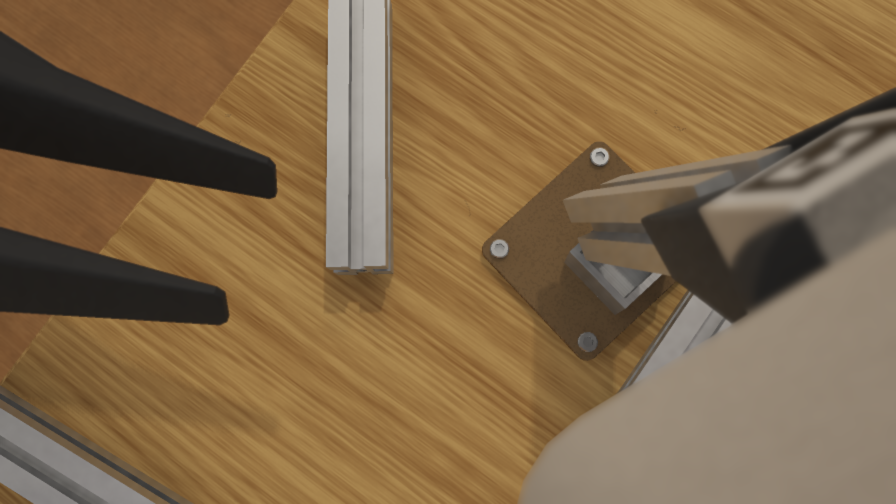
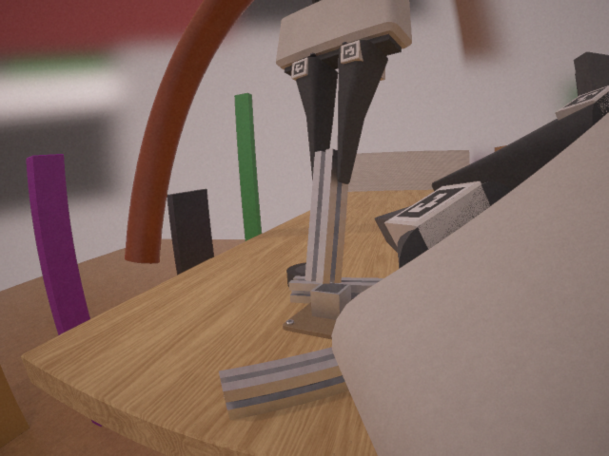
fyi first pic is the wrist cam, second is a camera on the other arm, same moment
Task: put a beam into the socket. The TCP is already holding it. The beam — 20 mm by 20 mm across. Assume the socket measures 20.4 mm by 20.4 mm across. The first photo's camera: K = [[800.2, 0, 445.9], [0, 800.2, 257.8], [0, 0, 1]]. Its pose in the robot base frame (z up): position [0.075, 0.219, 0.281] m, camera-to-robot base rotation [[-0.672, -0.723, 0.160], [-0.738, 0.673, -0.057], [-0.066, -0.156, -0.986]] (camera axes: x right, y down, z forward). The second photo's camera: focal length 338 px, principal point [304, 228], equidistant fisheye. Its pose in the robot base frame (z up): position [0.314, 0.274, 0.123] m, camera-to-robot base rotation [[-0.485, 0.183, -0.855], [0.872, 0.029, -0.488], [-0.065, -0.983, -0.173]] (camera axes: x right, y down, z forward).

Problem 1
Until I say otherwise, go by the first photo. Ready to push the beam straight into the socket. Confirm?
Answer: No. Tilt the beam's rear end 9° left and 12° up in the image, pivoting on its tip. Twist it 20° counterclockwise, as seen from its rear end. Move the beam 7.8 mm right and 9.7 mm down in the image. Then slide it straight in.
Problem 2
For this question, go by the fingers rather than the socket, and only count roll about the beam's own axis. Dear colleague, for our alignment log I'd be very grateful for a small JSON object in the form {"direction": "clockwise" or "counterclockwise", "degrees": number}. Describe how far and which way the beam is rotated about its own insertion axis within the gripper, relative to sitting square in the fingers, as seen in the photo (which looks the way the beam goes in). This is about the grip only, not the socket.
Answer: {"direction": "clockwise", "degrees": 8}
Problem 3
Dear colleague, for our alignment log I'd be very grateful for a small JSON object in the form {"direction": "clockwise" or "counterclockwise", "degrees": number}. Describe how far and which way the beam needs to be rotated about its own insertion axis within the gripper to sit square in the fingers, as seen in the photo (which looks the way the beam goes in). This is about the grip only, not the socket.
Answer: {"direction": "counterclockwise", "degrees": 8}
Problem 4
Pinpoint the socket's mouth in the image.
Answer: [625, 253]
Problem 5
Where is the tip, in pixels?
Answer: [603, 217]
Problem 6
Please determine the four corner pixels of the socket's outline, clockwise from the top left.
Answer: [579, 251], [626, 209], [671, 255], [625, 298]
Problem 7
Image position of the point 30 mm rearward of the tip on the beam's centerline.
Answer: [635, 217]
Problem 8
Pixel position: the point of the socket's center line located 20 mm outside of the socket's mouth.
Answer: [636, 242]
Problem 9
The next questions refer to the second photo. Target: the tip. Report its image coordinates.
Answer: [322, 281]
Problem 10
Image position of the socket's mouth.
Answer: [331, 287]
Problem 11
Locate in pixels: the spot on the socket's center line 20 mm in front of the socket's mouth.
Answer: [329, 264]
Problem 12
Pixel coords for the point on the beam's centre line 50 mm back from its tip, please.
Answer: [328, 217]
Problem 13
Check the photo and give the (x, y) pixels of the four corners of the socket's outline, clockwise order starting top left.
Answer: [314, 290], [325, 282], [347, 284], [337, 293]
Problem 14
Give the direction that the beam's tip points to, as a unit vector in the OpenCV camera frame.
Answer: [-0.08, 1.00, -0.04]
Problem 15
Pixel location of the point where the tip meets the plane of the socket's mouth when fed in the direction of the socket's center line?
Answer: [323, 292]
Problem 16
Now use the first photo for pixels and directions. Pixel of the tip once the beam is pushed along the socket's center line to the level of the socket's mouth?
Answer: [600, 223]
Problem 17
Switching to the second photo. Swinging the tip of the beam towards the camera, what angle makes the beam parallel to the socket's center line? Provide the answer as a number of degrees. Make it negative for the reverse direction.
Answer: -13
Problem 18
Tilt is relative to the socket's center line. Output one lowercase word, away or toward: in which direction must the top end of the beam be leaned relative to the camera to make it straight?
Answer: toward
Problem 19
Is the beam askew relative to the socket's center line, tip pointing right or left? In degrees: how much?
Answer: Left, 8°
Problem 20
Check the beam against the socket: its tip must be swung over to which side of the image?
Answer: Right
